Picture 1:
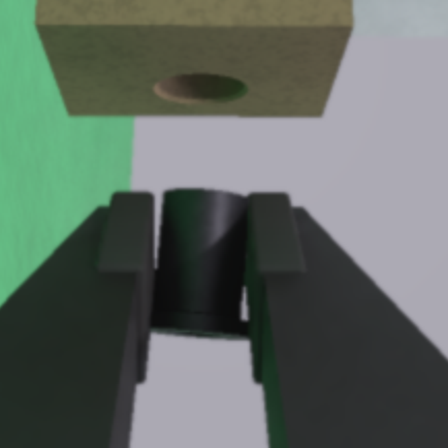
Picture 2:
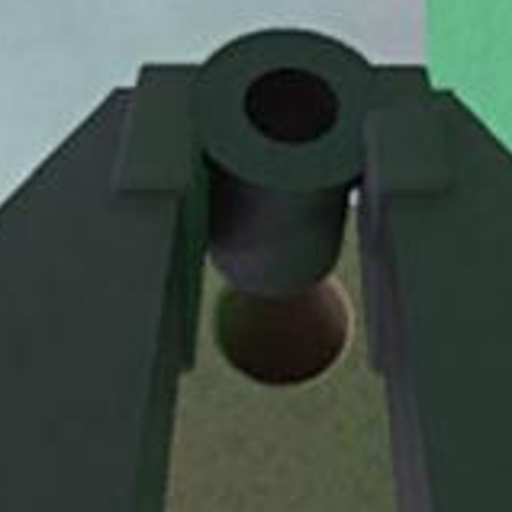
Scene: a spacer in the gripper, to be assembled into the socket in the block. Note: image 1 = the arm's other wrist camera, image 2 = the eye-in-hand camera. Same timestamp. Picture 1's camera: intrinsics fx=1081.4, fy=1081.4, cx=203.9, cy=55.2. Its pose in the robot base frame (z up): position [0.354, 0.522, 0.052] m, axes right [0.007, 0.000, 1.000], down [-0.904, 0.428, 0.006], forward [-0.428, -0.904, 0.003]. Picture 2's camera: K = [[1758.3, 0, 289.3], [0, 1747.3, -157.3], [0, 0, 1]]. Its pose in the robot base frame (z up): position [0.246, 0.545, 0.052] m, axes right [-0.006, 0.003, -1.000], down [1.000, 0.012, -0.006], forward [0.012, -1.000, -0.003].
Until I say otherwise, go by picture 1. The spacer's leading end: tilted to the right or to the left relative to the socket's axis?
right
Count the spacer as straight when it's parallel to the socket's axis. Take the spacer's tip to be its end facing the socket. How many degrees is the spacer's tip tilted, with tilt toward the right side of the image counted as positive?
4°
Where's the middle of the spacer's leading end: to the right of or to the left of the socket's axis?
right
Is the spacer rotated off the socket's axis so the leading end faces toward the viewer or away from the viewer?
toward
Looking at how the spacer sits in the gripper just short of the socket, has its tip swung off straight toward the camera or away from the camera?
Its tip has swung 3° toward the camera.
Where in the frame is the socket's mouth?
(201, 89)
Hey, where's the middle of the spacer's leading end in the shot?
(206, 196)
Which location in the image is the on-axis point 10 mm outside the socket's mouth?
(200, 163)
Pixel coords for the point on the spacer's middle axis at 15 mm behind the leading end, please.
(196, 317)
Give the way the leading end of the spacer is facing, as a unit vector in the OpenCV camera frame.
[0.08, -0.95, 0.30]
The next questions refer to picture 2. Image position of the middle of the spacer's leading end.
(273, 236)
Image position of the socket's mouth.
(282, 321)
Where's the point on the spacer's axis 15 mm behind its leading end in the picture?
(289, 122)
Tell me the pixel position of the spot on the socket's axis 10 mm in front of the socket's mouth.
(282, 262)
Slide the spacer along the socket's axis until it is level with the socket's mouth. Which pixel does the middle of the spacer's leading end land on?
(273, 323)
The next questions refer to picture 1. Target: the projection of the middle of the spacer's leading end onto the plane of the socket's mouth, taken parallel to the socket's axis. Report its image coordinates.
(206, 89)
